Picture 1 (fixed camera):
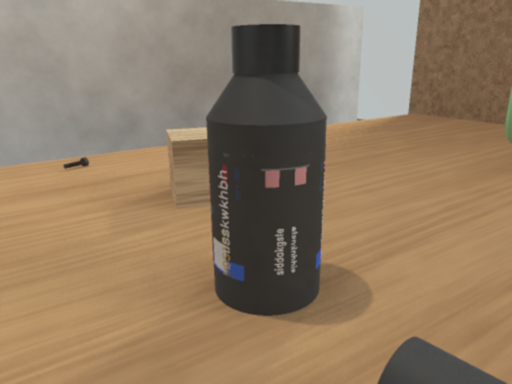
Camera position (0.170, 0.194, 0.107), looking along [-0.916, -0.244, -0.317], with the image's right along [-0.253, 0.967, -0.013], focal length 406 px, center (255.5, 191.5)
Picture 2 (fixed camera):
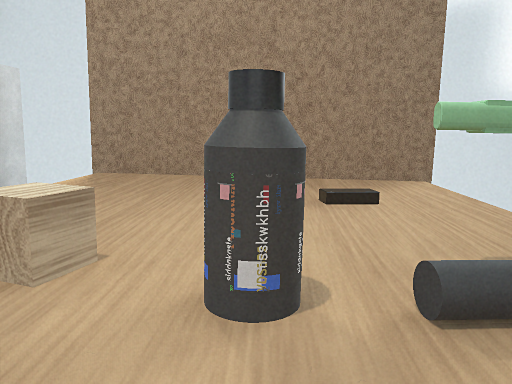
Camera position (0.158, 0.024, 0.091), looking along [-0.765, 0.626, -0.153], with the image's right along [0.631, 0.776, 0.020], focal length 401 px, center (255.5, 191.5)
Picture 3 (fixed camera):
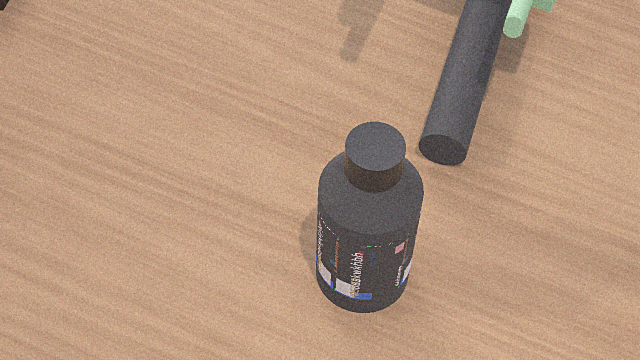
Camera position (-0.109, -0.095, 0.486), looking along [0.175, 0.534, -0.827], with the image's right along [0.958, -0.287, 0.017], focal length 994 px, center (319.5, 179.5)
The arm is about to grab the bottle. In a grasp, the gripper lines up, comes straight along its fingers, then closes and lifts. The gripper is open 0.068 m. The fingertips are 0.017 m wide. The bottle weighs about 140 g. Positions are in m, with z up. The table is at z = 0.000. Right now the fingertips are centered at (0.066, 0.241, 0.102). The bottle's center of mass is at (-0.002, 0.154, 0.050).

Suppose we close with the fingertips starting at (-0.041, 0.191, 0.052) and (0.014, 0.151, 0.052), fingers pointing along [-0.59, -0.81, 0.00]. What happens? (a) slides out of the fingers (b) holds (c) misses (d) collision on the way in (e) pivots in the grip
d
